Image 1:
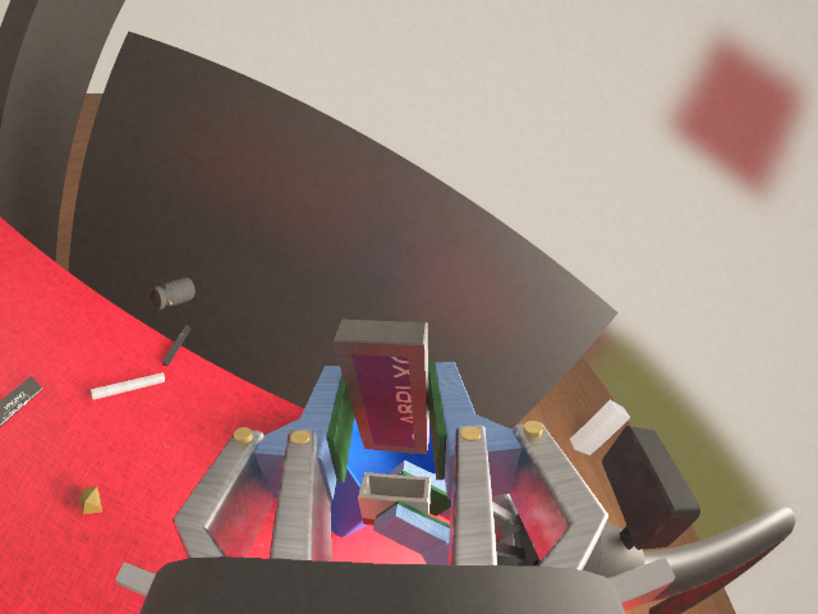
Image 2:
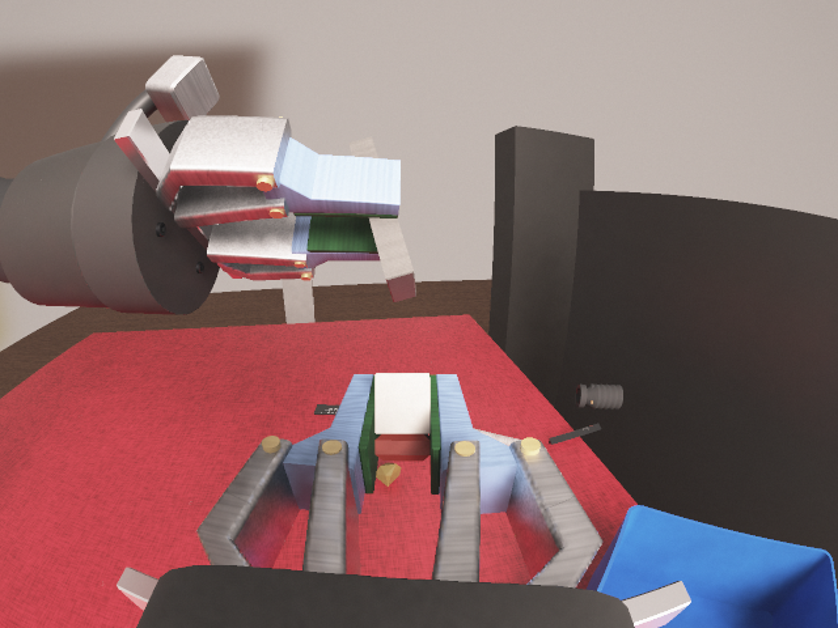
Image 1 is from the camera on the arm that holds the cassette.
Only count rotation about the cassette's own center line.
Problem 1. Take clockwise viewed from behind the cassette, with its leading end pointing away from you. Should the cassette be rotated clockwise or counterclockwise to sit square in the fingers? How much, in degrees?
counterclockwise, 8 degrees
